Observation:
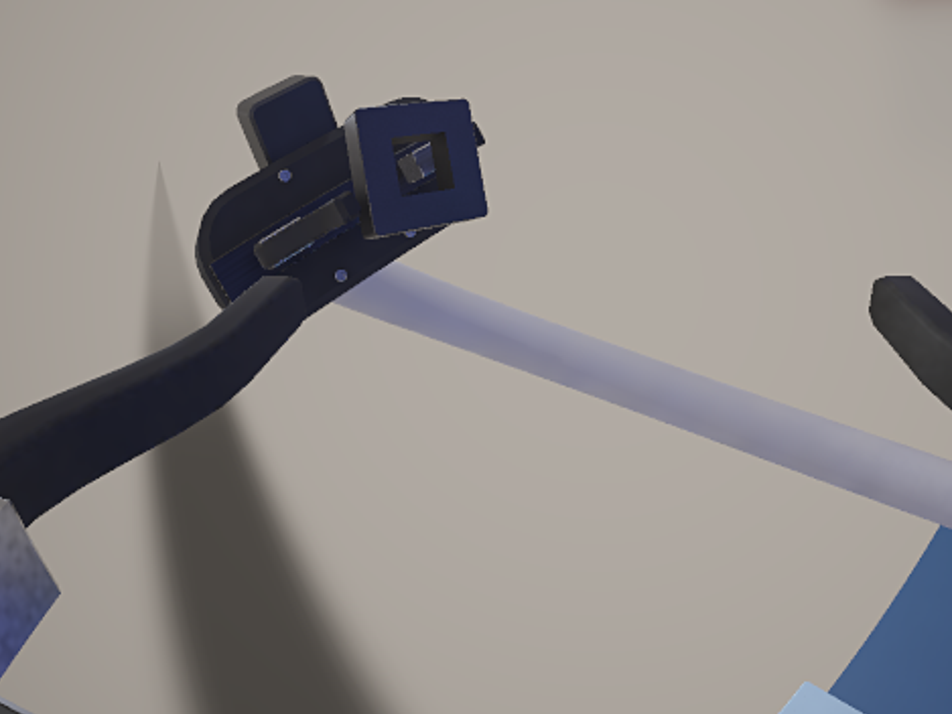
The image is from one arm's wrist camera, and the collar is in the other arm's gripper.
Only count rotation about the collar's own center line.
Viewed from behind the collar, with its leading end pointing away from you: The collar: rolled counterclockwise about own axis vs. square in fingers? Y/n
yes
